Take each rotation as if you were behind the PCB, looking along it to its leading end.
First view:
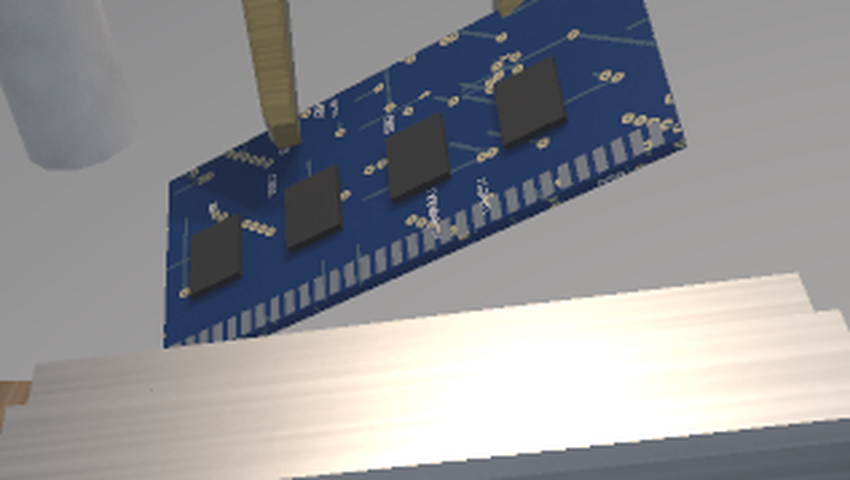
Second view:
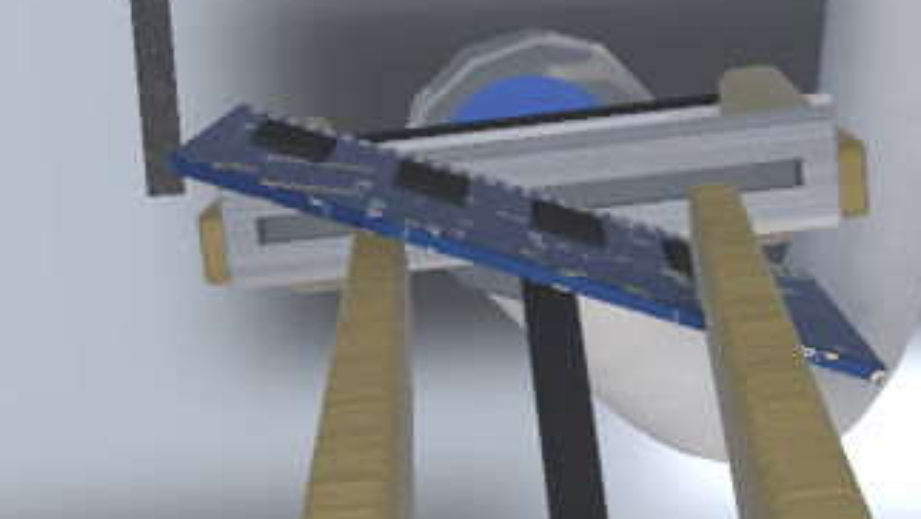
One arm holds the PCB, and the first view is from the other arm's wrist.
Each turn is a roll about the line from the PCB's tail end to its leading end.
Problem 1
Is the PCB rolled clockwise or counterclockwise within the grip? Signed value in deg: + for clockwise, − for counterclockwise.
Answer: 23

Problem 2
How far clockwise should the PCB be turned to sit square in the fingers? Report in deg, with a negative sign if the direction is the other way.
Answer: -23
